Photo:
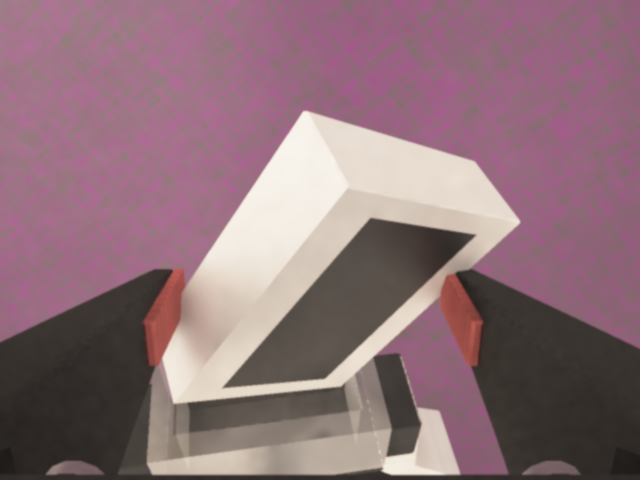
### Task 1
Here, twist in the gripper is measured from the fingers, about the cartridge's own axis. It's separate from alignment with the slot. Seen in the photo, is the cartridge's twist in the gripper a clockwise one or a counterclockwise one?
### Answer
It's a counterclockwise twist.
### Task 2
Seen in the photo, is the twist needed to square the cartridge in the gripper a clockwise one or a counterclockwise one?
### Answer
It's a clockwise twist.
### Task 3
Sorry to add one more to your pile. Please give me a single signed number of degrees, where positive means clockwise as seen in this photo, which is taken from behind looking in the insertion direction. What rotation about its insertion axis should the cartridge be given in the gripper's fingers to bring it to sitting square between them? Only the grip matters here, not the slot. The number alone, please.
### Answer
25
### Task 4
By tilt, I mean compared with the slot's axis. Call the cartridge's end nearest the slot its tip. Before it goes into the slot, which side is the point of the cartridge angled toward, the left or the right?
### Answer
It's angled toward the left.
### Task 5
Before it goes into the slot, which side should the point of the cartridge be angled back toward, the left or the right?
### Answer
It should be angled back toward the right.
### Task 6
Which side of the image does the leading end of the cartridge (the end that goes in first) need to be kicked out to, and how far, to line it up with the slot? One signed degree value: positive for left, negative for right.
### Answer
-32°
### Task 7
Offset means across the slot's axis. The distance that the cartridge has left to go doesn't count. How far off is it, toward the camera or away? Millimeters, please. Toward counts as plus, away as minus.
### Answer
+2.3 mm
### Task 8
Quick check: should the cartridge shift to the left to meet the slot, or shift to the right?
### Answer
It should shift to the right.
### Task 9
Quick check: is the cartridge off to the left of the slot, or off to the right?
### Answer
It's off to the left.
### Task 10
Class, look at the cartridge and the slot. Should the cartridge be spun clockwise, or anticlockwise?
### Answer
clockwise
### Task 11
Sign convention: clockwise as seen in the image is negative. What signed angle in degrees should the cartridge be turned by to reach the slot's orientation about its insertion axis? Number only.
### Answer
-16
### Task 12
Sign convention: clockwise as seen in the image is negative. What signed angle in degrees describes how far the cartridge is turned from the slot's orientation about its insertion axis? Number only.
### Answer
16
